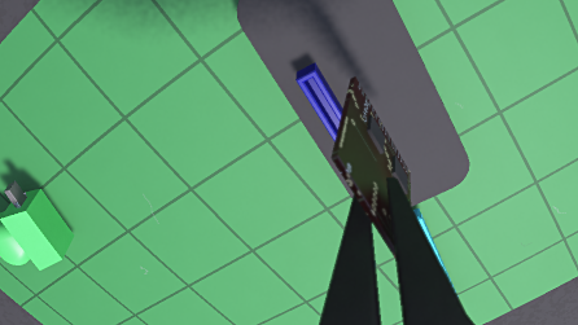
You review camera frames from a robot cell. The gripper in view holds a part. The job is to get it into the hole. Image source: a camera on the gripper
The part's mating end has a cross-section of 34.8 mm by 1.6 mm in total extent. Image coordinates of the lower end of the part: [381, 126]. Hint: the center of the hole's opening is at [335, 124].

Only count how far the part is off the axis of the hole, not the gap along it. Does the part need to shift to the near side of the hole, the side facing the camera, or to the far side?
far
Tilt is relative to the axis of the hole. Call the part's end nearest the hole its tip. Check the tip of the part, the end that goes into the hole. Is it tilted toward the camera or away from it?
Away from it
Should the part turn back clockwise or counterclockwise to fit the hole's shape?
clockwise
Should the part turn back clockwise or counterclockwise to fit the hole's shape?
clockwise
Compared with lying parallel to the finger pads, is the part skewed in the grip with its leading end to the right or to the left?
Right
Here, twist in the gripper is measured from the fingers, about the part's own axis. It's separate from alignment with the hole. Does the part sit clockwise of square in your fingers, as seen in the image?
No
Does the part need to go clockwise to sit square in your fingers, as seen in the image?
Yes
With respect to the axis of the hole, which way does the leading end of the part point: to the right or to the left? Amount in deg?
Right, 7°
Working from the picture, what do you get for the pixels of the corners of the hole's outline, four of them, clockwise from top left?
[303, 82], [312, 78], [365, 163], [357, 167]
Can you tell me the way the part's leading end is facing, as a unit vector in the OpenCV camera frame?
[0.04, -0.48, 0.88]
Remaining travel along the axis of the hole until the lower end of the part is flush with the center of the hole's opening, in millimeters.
17 mm
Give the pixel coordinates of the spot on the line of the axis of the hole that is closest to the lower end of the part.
[337, 151]
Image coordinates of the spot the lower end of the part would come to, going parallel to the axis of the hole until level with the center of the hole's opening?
[376, 102]
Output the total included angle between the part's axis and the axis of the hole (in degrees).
8°
